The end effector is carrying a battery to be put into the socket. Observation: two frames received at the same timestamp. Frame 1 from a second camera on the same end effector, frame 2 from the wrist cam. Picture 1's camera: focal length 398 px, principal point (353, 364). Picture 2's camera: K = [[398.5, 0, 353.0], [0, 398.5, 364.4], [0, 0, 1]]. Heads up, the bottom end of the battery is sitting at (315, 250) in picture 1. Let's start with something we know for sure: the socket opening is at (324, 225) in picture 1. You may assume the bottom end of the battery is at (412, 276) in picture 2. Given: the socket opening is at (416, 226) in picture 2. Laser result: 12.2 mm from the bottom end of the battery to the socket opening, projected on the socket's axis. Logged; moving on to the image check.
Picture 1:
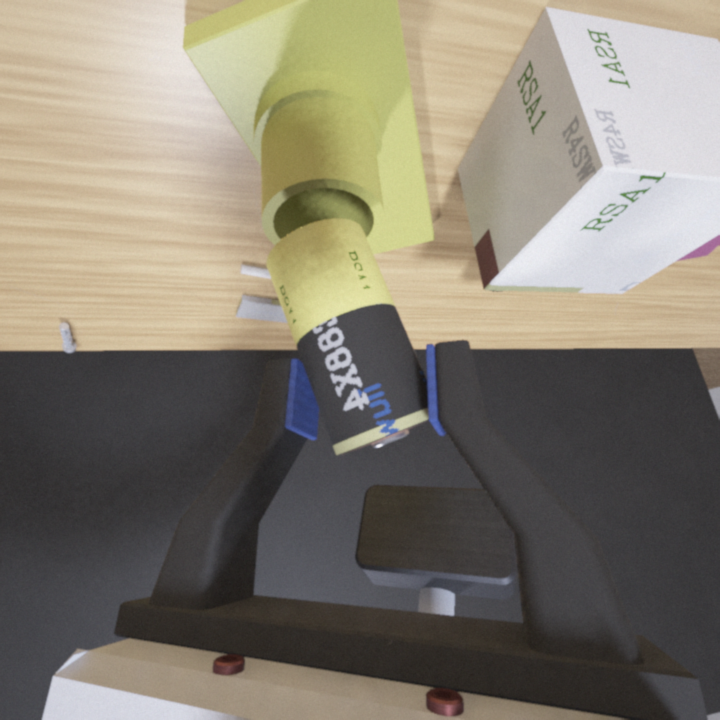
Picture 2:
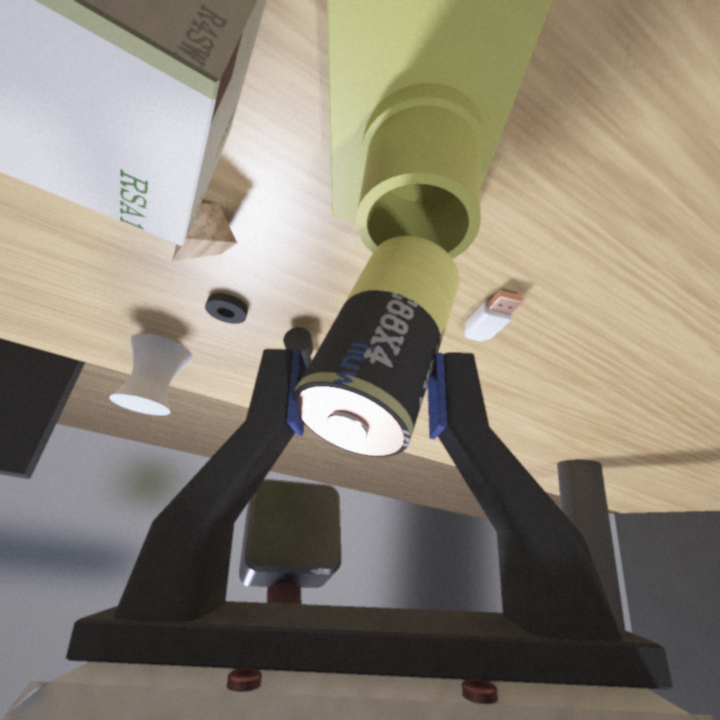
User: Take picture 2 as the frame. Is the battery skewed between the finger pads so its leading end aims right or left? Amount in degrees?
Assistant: Right, 18.4°
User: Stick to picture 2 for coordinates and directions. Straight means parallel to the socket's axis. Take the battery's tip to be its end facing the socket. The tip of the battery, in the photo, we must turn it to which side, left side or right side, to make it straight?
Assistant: left
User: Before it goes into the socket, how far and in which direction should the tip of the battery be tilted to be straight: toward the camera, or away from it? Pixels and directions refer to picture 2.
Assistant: 12.9° toward the camera
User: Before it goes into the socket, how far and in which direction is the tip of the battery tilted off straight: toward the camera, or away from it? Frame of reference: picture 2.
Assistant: 12.9° away from the camera
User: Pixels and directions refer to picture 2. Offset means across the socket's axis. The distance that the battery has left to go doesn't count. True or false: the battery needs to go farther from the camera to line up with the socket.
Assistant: False
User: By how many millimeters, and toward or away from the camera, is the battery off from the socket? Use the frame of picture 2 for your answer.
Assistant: 6.6 mm away from the camera.
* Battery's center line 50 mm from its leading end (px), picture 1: (389, 436)
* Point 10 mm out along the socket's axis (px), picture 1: (326, 255)
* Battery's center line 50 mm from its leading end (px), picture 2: (348, 423)
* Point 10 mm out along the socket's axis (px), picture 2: (414, 254)
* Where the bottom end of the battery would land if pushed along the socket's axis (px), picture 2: (415, 243)
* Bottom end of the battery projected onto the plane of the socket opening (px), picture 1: (313, 210)
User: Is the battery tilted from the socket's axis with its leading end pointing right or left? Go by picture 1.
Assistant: Left
